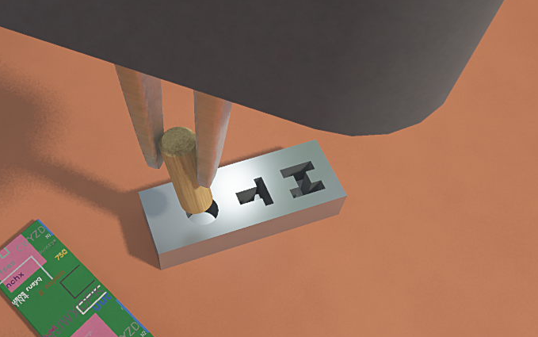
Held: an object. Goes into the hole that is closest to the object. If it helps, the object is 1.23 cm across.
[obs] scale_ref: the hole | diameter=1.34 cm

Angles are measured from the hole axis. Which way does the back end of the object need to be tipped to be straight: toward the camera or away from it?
The back end needs to be tipped toward the camera.
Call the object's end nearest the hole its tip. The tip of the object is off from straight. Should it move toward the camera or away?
away
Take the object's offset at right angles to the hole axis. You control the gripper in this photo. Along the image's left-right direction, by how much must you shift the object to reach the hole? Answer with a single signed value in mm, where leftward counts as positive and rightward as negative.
-2 mm
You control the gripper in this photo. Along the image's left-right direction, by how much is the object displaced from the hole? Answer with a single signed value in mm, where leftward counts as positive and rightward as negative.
+2 mm
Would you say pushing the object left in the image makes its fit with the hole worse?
Yes
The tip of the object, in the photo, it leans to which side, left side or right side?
right
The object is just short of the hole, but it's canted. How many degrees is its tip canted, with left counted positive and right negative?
-9°
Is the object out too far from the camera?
No
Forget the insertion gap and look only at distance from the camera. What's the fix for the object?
Move it away from the camera.
